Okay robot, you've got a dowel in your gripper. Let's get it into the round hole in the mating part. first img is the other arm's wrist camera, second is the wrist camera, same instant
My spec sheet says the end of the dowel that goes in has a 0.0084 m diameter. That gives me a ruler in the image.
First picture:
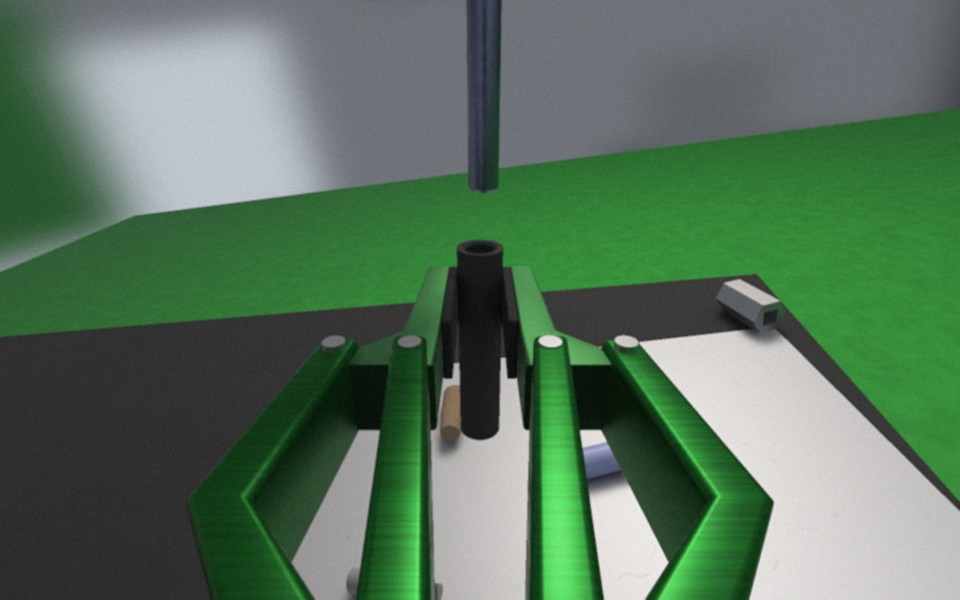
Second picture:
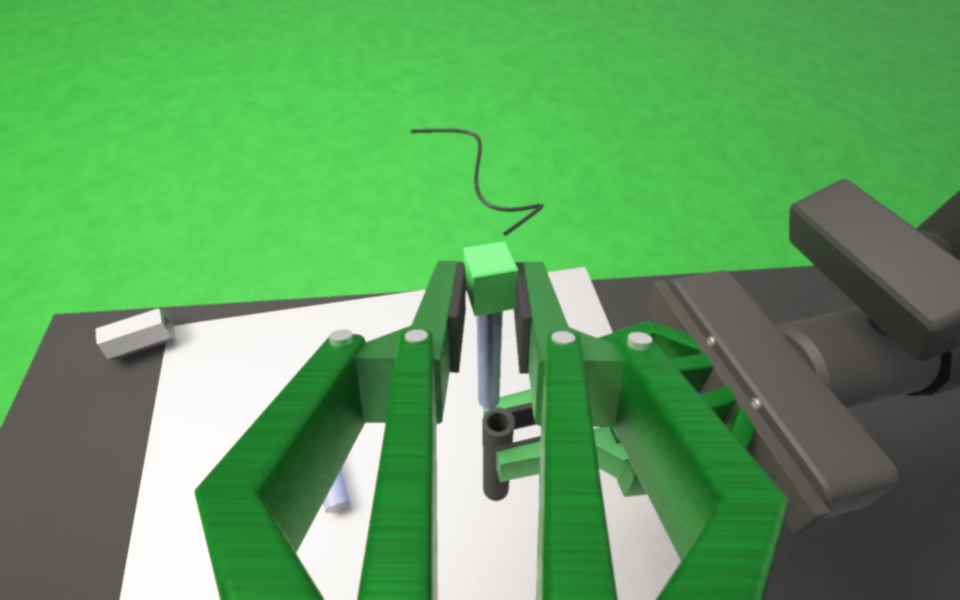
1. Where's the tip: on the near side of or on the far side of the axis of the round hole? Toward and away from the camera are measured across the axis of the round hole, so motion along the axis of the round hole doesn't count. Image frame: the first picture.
Far side
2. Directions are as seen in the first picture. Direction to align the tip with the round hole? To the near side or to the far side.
Near side
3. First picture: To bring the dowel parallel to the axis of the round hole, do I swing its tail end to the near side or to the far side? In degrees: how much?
0°
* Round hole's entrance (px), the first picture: [479, 247]
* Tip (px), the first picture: [483, 190]
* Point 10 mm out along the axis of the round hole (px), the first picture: [479, 212]
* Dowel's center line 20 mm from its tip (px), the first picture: [483, 113]
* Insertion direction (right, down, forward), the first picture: [0.00, 0.90, 0.44]
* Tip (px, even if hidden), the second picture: [488, 400]
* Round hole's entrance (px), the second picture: [498, 421]
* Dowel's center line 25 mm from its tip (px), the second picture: [489, 361]
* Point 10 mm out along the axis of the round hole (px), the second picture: [498, 408]
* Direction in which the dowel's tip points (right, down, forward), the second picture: [0.01, 0.69, 0.72]
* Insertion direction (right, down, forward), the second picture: [0.01, 0.69, 0.72]
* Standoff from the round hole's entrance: 15.1 mm
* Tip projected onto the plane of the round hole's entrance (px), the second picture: [488, 421]
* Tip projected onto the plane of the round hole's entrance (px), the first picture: [483, 242]
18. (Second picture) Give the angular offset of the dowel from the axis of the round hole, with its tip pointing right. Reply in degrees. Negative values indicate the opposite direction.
0
